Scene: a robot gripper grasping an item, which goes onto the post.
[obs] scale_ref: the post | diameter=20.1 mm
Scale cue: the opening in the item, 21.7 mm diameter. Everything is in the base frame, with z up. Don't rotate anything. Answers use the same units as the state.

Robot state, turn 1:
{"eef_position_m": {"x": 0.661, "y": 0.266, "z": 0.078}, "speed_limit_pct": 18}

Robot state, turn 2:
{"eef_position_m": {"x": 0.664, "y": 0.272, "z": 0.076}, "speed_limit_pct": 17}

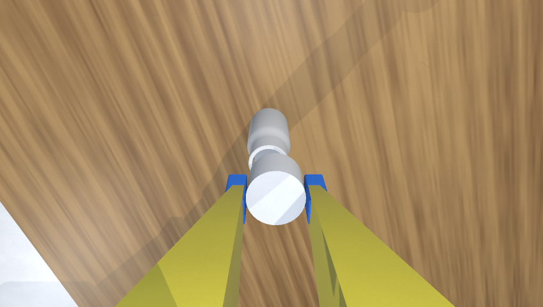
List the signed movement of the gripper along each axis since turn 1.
{"x": 0.003, "y": 0.006, "z": -0.002}
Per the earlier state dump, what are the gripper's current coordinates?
{"x": 0.664, "y": 0.272, "z": 0.076}
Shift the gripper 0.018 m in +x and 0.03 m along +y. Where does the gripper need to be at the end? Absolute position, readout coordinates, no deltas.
{"x": 0.682, "y": 0.302, "z": 0.076}
